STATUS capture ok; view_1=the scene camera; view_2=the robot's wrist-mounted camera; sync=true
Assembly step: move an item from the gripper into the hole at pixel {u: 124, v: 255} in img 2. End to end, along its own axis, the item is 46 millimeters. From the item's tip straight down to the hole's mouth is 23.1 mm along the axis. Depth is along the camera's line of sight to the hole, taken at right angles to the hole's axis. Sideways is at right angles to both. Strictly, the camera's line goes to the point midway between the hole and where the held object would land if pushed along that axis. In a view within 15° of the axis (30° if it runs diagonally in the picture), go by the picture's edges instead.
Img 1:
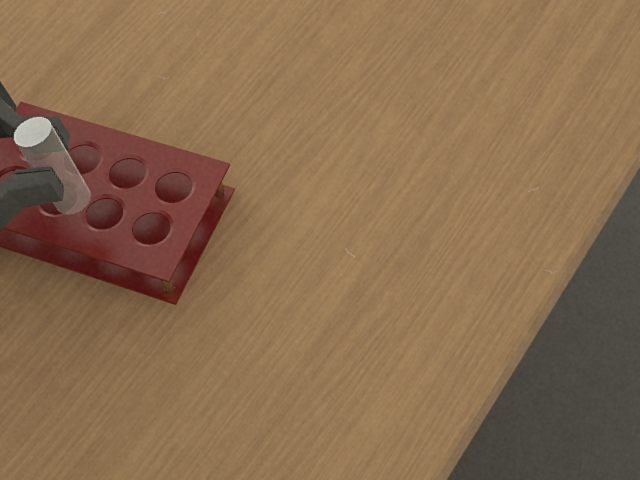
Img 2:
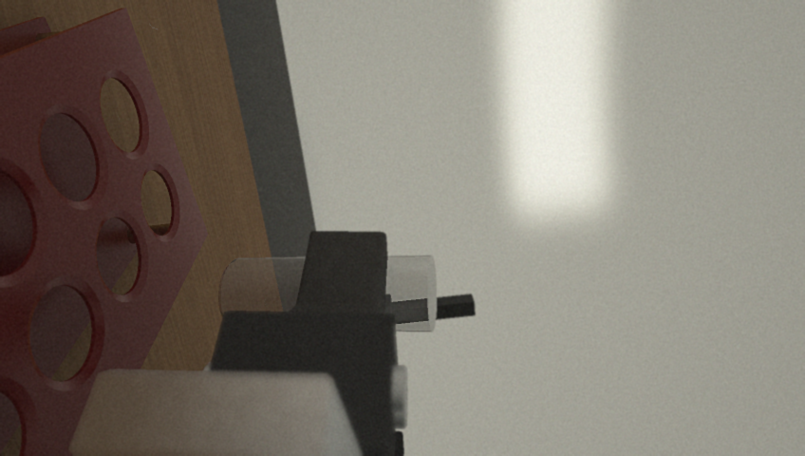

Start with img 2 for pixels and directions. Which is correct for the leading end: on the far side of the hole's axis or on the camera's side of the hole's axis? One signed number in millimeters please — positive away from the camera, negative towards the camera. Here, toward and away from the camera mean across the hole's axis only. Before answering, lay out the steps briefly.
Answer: Img 2: leading end at (235, 293), hole at (124, 255)
Img 1: leading end at (74, 201), hole at (103, 212)
Let g be the gap along the axis, d the offset away from img 2's camera, and s the offset downward in img 2
s ≈ 11.3 mm
In img 2 it looks 21.5 mm out along the axis: 0.87 g + 0.49 d - 0.02 s = 21.5
In img 1 it looks 9.1 mm out along the axis: 0.58 g - 0.8 d - 0.16 s = 9.1
Solving: g = 23.2 mm, d = 3.2 mm
So: +3.2
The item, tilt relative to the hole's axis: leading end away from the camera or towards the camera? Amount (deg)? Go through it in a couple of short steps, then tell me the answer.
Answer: If it were straight, the item would be seen about 71° from end-on
It's seen about 61° from end-on
Its tail end leans 71 - 61 = 10° towards the camera, so its leading end points away from the camera
So: Away, 10 degrees
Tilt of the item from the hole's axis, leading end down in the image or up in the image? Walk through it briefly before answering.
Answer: Leading end at (235, 293)
30 mm back along its center line: (361, 293)
If it were straight, that would be at (364, 279)
The difference has a component of 11.7 px down in the image
At about 4.45 px/mm, that's 11.7 / 4.45 = 2.6 mm
Its tail end leans asin(2.6 / 30) = 5° that way, so its leading end points up in the image
So: Up
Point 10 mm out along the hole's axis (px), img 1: (99, 200)
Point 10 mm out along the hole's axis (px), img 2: (168, 250)
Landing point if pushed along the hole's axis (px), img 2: (136, 304)
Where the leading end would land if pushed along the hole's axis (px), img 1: (85, 229)
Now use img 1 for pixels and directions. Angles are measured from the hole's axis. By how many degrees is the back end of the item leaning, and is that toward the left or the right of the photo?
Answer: 7°, toward the left.
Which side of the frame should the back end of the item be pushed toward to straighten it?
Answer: Right
